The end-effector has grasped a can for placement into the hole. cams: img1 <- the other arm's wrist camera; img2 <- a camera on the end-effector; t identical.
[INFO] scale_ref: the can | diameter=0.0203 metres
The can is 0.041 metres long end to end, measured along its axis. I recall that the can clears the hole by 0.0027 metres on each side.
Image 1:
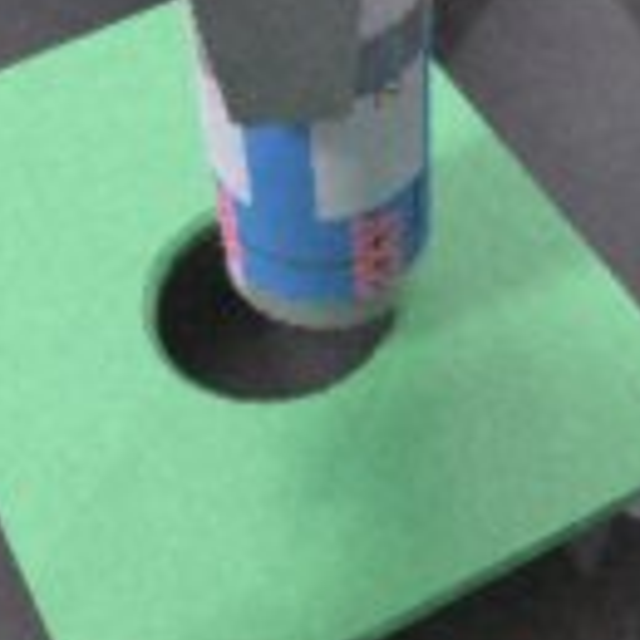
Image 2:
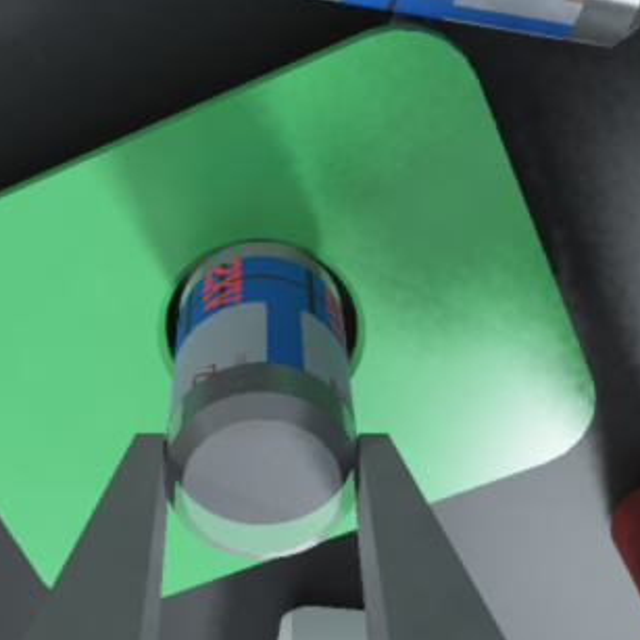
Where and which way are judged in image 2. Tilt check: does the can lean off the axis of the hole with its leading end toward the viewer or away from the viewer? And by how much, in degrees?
1 degree away
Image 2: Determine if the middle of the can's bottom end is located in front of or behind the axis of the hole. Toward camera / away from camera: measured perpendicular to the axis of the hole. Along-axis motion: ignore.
In front
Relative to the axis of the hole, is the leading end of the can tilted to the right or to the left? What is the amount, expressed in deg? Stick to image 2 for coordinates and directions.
1 degree left
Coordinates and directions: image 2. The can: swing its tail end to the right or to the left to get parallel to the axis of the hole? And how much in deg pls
1 degree left
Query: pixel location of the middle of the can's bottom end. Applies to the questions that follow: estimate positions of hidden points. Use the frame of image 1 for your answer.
(329, 256)
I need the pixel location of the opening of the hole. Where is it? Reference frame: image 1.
(273, 292)
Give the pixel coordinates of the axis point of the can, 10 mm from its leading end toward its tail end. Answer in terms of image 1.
(323, 192)
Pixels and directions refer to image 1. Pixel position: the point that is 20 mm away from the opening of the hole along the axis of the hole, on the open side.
(250, 163)
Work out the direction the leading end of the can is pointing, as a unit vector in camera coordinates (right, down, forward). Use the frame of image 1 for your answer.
[0.06, 0.60, 0.80]
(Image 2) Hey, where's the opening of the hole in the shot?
(261, 334)
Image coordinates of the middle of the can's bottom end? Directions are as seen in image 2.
(260, 310)
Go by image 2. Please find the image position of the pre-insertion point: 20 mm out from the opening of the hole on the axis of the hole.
(259, 414)
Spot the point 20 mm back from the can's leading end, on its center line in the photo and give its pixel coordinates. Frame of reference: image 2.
(261, 387)
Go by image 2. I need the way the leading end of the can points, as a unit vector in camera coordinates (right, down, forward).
[0.00, -0.51, 0.86]
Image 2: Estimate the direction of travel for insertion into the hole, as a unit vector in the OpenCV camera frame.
[0.02, -0.53, 0.85]
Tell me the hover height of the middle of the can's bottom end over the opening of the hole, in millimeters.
5
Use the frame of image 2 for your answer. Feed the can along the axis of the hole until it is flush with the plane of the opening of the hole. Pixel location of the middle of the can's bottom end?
(261, 292)
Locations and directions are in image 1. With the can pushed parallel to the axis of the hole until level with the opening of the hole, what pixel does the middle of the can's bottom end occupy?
(333, 286)
